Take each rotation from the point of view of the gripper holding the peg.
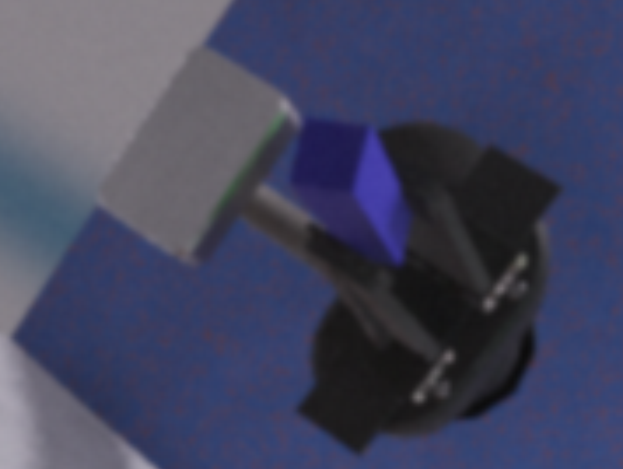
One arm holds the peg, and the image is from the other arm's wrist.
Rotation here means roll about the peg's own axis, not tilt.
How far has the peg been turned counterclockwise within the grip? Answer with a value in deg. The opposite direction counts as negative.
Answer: -23
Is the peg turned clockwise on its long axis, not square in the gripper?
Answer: Yes
